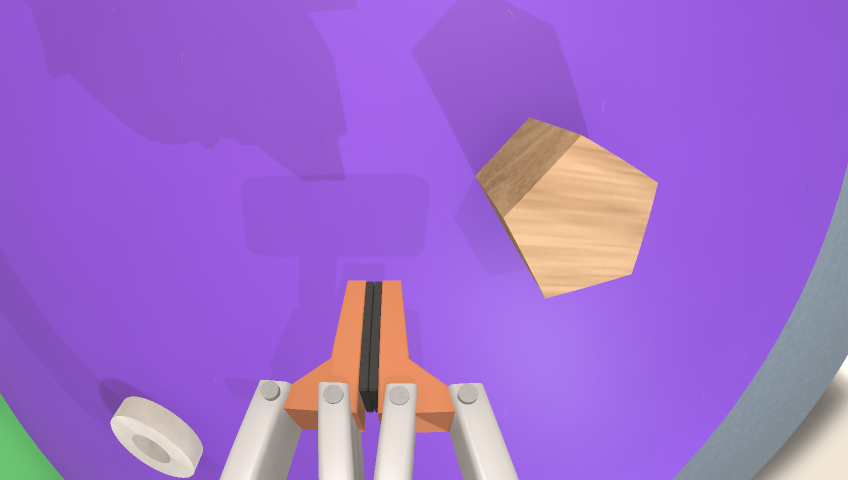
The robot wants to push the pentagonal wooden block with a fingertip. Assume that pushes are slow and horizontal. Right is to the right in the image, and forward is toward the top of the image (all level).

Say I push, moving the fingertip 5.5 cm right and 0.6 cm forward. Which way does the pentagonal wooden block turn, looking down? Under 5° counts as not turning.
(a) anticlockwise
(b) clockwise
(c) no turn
a

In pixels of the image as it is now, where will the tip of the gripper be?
(558, 276)

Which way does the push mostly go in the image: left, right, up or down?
right

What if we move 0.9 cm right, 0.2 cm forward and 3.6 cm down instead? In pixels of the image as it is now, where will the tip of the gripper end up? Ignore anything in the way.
(406, 242)

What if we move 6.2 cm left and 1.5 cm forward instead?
(183, 255)

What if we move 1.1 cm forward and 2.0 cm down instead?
(379, 236)
